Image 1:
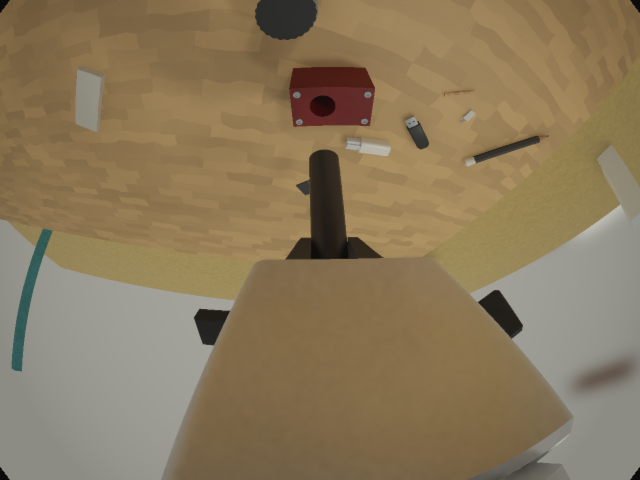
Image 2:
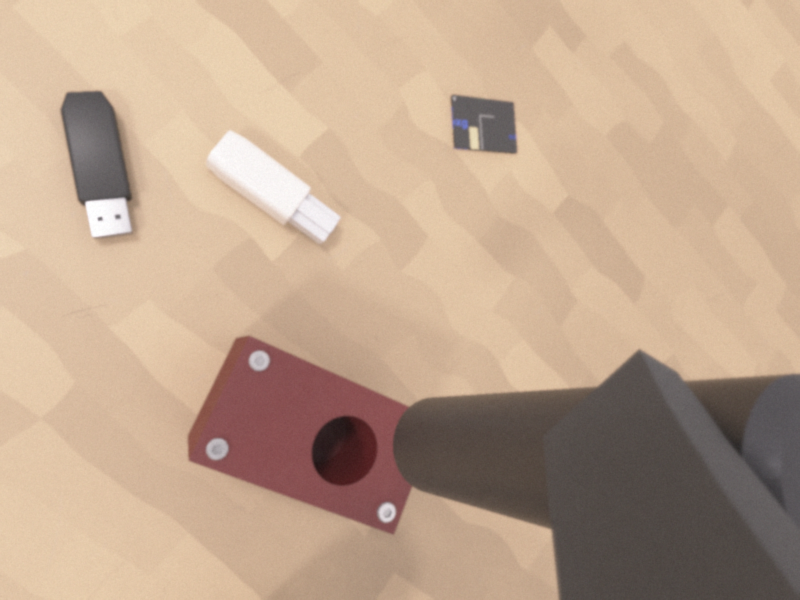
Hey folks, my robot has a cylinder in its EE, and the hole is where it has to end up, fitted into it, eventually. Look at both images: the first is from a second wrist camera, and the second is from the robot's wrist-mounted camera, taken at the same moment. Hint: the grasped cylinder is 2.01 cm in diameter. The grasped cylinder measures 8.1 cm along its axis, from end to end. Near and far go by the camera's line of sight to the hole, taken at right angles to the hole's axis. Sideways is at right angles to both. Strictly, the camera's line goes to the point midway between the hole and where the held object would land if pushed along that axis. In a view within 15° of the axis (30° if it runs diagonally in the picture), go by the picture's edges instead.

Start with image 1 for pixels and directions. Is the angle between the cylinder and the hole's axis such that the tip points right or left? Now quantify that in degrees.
Left, 1°

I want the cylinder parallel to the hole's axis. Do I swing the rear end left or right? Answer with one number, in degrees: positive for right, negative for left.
-1

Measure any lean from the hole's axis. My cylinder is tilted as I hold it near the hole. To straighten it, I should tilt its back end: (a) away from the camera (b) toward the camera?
b

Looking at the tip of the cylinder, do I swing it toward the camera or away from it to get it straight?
Away

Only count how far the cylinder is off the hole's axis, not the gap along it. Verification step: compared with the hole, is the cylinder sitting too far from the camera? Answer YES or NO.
YES

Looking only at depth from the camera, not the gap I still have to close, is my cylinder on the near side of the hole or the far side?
It's on the far side.

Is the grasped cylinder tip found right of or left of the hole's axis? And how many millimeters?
Left, 1 mm

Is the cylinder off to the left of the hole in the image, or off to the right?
It's off to the left.
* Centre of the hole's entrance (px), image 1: (322, 106)
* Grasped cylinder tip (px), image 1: (323, 157)
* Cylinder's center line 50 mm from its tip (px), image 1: (327, 223)
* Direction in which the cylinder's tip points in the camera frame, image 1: [-0.04, -0.93, 0.37]
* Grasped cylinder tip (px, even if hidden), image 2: (431, 443)
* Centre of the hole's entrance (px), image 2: (345, 450)
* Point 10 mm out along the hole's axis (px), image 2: (354, 456)
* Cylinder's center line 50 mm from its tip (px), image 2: (592, 461)
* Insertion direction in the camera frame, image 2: [-0.37, 0.10, 0.93]
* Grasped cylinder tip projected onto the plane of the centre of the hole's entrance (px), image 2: (362, 416)
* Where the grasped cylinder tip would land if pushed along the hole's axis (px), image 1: (321, 117)
